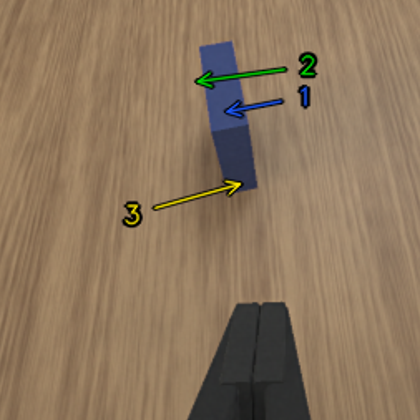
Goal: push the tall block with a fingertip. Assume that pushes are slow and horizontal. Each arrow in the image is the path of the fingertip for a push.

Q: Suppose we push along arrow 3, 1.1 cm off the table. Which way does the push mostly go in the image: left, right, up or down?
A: right

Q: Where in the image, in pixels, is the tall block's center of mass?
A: [229, 120]

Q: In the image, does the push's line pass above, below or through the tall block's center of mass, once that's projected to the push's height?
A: Below it

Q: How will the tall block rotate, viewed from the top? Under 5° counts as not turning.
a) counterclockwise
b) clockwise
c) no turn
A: a
